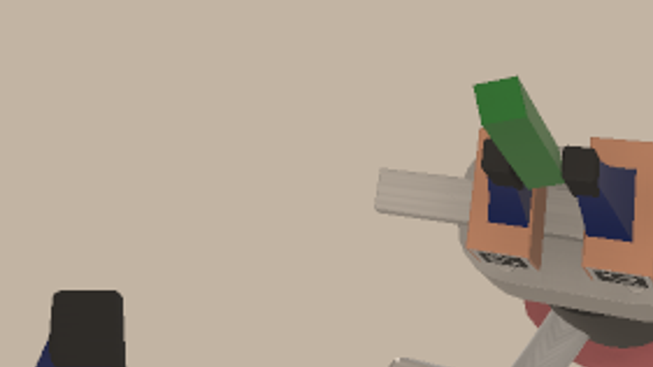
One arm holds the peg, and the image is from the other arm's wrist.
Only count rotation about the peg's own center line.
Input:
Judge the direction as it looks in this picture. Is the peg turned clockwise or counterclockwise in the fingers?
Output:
Counterclockwise
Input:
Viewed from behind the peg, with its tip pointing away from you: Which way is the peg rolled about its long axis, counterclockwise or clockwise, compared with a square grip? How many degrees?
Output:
17 deg clockwise
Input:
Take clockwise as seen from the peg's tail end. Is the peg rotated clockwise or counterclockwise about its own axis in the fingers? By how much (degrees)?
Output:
17 deg clockwise
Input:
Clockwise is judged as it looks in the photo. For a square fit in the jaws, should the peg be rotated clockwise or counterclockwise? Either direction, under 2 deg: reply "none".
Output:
Clockwise
